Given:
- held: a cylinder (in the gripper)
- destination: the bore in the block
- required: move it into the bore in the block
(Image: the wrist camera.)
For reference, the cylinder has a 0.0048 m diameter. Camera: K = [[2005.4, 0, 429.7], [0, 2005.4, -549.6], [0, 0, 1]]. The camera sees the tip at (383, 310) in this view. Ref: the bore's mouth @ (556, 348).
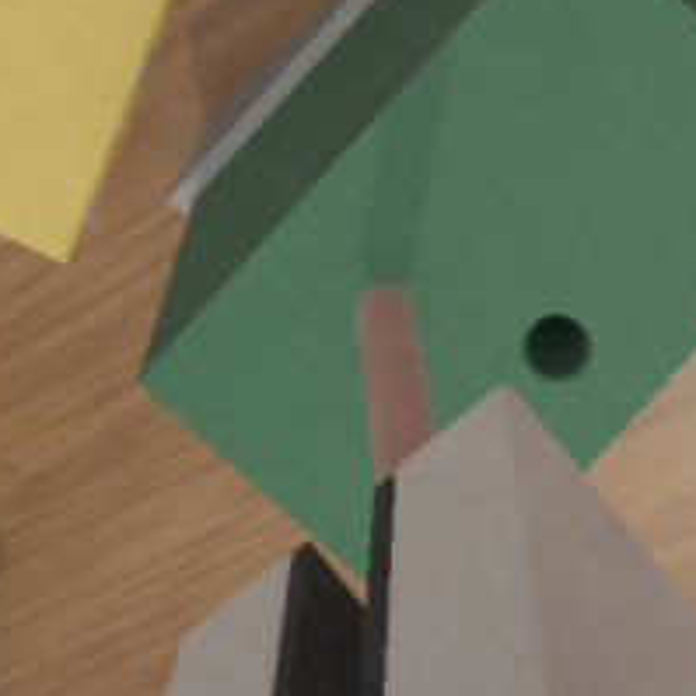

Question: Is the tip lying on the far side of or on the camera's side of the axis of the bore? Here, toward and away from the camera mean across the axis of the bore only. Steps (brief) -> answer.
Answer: Tip at (383, 310), bore at (556, 348)
Gap along the axis ≈ 2.7 mm
Pushed straight in, it lands at (384, 296)
Its miss has a component of 54.0 px towards the camera
Scale that way ≈ 11.18 px/mm
Offset = 54.0 / 11.18 = 4.8 mm
Answer: Camera's side
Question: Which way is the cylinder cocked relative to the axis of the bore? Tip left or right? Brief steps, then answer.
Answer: Tip at (383, 310)
20 mm back along its center line: (404, 448)
If it were straight, that would be at (374, 433)
The difference has a component of 29.8 px right
At about 13.07 px/mm, that's 29.8 / 13.07 = 2.3 mm
Its rear end leans asin(2.3 / 20) = 7° that way, so its tip points left
Answer: Left
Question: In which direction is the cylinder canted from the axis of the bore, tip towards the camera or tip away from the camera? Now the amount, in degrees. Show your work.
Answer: If it were straight, the cylinder would be seen about 26° from end-on
It's seen about 29° from end-on
Its rear end leans 29 - 26 = 3° away from the camera, so its tip points towards the camera
Answer: 3 deg towards
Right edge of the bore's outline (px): (588, 347)
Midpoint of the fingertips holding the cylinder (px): (444, 635)
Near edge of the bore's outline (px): (556, 316)
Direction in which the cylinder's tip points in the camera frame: [-0.10, -0.10, 0.99]
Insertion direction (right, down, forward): [0.01, -0.04, 1.00]
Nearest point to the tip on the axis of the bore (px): (558, 363)
